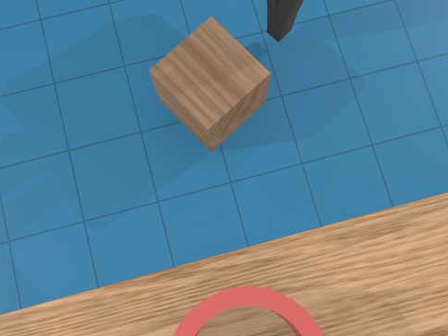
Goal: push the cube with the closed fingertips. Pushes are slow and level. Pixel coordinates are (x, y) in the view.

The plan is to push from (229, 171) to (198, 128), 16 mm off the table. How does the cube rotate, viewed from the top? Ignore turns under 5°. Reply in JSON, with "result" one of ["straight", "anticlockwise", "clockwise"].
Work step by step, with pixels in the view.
In the view, it goes mostly up.
The center of mass is at (211, 87). Projected to the push's height, it's at (211, 94).
The push's line passes left of the center of mass.
Pushing up, left of the center of mass, turns it clockwise.
Answer: {"result": "clockwise"}
